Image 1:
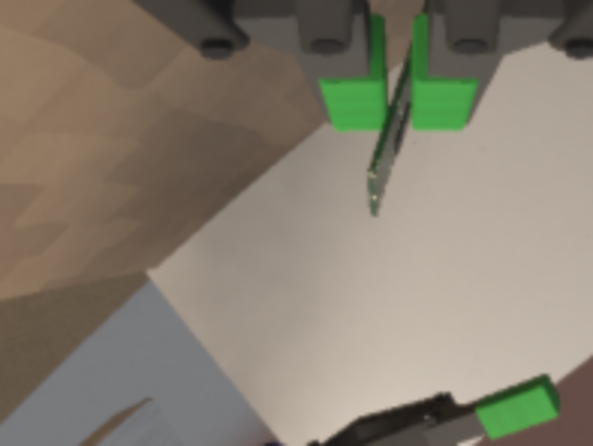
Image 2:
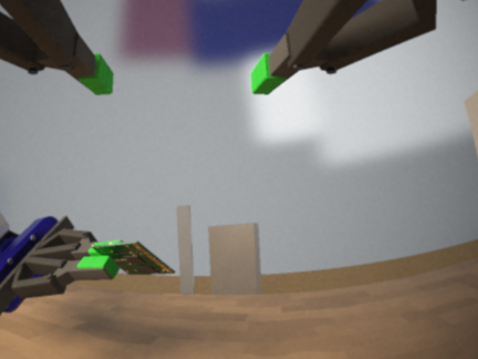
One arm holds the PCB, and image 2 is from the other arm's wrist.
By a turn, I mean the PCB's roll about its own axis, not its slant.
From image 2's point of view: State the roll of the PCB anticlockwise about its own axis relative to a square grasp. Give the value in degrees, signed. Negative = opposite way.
17

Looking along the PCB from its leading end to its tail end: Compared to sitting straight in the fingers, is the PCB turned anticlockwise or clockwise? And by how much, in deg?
Anticlockwise, 17°

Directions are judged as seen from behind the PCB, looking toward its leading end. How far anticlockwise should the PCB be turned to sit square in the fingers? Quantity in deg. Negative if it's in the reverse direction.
17
